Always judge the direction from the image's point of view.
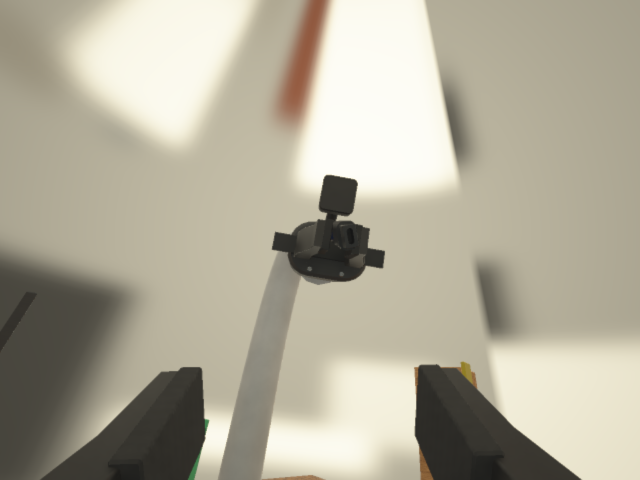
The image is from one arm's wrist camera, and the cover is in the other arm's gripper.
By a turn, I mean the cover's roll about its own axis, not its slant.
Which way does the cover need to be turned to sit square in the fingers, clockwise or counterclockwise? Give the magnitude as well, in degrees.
clockwise, 20°
